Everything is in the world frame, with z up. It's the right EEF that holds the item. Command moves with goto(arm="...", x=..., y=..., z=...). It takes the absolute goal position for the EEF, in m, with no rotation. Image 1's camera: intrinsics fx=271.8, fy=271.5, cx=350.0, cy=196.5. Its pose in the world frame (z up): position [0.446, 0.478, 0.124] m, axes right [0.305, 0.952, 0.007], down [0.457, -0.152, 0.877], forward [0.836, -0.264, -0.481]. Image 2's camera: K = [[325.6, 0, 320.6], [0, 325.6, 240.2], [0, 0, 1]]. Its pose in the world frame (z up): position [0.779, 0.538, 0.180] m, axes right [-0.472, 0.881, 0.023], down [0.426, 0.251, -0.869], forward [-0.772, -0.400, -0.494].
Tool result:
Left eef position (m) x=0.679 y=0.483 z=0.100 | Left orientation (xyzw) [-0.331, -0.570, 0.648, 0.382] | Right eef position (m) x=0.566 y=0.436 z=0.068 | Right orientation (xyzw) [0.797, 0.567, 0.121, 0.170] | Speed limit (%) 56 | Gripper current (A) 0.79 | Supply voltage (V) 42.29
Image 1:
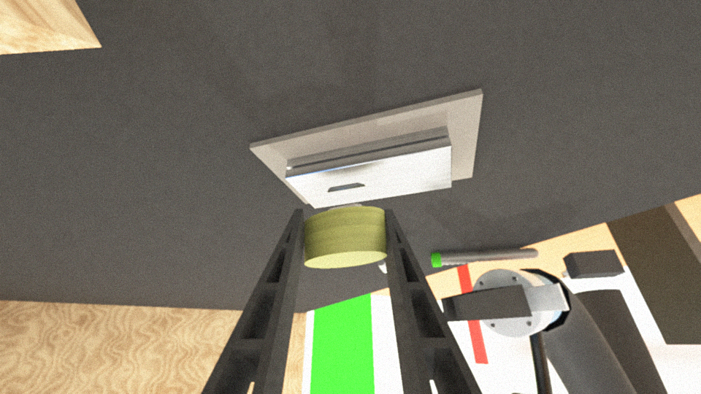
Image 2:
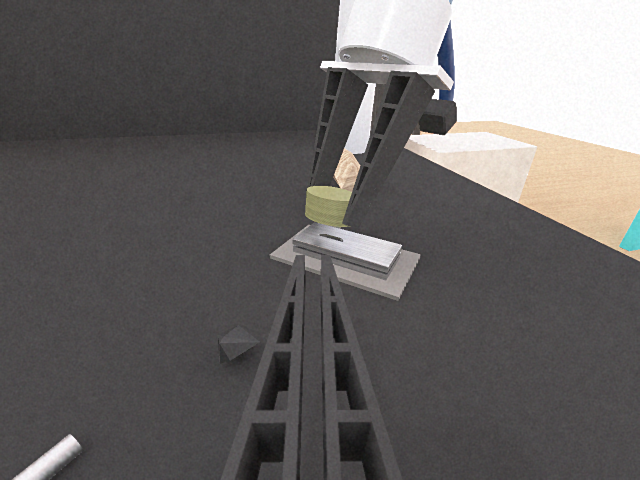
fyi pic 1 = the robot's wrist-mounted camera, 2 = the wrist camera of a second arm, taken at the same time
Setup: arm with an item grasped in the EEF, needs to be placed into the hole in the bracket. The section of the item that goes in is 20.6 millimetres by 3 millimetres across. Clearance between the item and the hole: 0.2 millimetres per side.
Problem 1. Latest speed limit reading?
56%
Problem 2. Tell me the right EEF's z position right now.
0.068
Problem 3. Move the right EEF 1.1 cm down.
goto(arm="right", x=0.566, y=0.436, z=0.057)
